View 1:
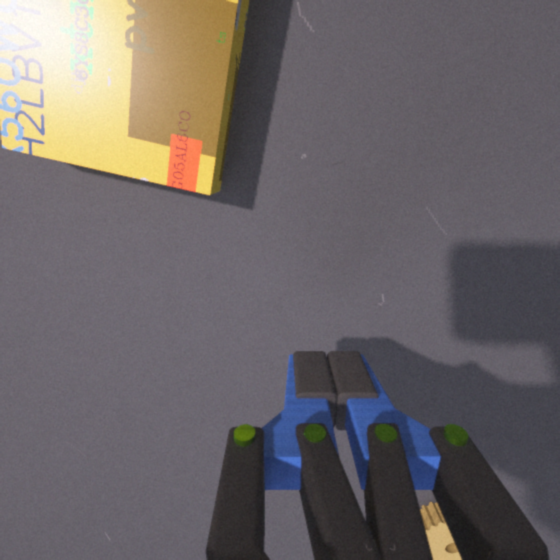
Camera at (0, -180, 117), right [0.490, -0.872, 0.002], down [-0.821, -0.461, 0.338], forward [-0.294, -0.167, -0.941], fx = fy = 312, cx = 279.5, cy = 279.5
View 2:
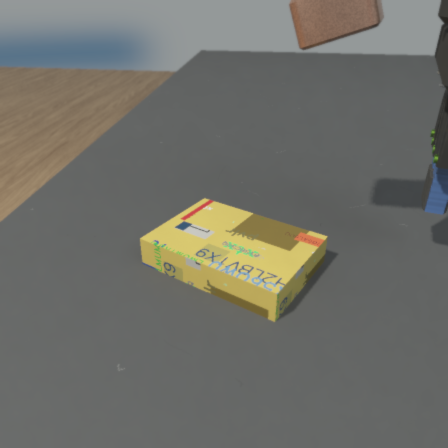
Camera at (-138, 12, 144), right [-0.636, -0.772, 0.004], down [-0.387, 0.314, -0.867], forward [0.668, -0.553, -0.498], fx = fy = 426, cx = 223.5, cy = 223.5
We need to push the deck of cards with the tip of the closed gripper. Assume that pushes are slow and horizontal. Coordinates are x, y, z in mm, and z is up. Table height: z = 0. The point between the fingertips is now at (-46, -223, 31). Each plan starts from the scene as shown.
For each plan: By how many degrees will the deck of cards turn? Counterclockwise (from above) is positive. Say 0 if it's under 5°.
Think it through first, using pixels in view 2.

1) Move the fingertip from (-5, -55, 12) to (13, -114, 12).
Center of mass: (234, 250)
Path: (149, 316) to (224, 253)
The line of the push goes through the center of mass.
That leaves almost no lever to turn it.
Answer: 0

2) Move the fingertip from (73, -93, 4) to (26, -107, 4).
Center of mass: (234, 250)
Path: (138, 233) to (201, 258)
Looking along the push, its line passes 12 mm right of the center of mass.
Pushing on the right turns it counterclockwise.
Answer: 16

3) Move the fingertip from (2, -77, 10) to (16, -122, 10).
Center of mass: (234, 250)
Path: (180, 292) to (232, 249)
The line of the push goes through the center of mass.
That leaves almost no lever to turn it.
Answer: 0
